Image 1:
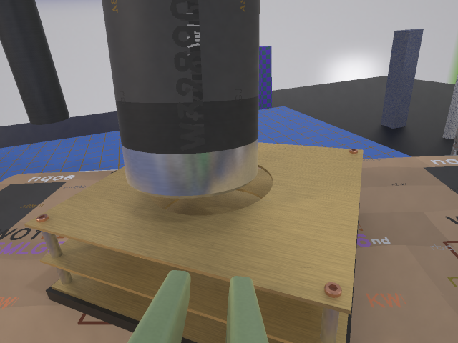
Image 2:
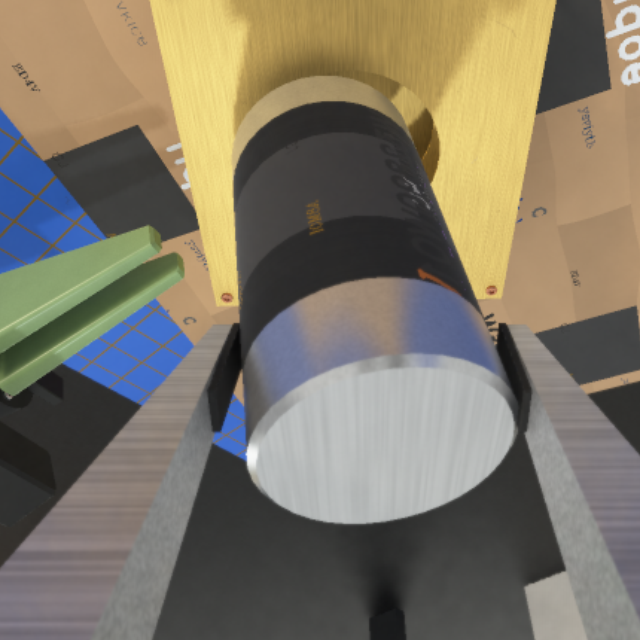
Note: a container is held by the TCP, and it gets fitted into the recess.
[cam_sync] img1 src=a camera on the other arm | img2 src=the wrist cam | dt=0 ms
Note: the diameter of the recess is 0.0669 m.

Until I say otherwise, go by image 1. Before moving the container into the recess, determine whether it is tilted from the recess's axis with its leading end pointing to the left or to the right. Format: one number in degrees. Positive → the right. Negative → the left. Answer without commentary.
-4
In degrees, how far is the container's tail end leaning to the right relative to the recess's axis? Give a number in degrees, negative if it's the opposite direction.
4
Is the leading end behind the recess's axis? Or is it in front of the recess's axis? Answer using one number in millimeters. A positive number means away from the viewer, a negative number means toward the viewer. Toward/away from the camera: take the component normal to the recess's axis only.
-7.0
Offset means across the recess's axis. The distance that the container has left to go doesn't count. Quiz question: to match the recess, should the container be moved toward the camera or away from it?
Away from it
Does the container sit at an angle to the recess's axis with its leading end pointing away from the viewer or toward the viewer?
Toward
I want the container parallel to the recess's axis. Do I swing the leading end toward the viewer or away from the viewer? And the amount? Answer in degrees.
6° away
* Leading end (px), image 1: (193, 174)
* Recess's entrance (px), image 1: (211, 181)
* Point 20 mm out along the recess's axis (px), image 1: (207, 147)
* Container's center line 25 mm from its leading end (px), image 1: (190, 126)
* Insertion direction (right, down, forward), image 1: [0.07, 0.91, 0.42]
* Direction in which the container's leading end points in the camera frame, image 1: [0.02, 0.95, 0.31]
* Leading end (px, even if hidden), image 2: (322, 160)
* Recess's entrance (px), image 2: (351, 156)
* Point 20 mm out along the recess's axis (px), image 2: (352, 186)
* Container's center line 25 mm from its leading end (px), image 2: (331, 199)
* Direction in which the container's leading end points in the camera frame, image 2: [-0.17, -0.71, 0.68]
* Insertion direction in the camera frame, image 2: [-0.05, -0.72, 0.69]
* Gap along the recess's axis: 8.7 mm
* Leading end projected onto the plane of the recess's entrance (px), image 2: (323, 147)
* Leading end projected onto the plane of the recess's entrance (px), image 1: (195, 189)
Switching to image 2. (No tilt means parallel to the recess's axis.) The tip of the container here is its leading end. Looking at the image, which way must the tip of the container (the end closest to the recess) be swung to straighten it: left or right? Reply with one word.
right
